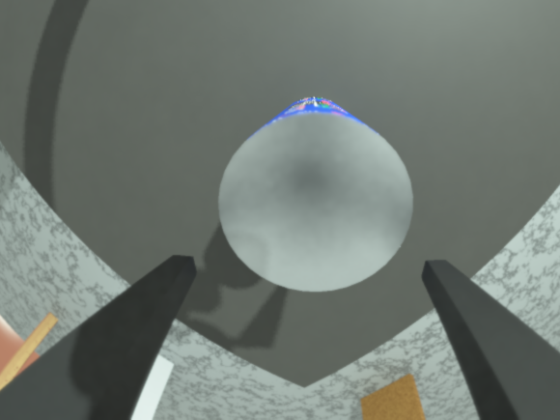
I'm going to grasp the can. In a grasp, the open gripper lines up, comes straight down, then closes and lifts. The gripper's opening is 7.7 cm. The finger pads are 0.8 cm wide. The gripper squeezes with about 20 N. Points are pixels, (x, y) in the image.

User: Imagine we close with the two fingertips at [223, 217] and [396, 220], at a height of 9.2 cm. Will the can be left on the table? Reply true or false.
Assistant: true
